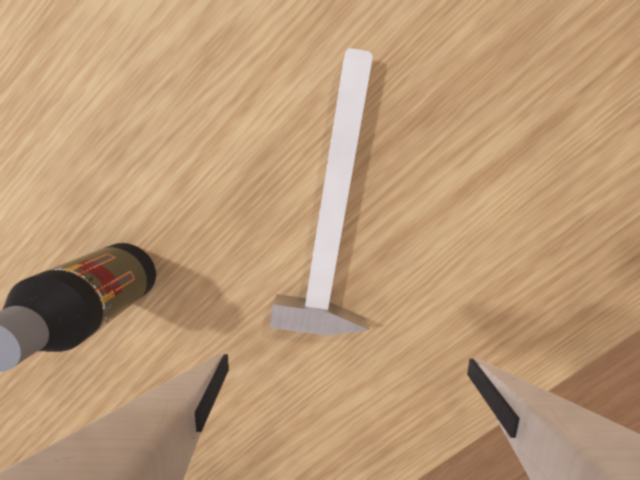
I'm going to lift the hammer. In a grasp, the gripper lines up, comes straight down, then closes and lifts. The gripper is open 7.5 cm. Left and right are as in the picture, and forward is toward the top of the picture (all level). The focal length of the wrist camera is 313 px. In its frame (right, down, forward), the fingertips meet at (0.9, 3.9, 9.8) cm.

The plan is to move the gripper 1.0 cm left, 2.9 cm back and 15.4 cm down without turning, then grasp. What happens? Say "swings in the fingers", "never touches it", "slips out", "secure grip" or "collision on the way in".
secure grip
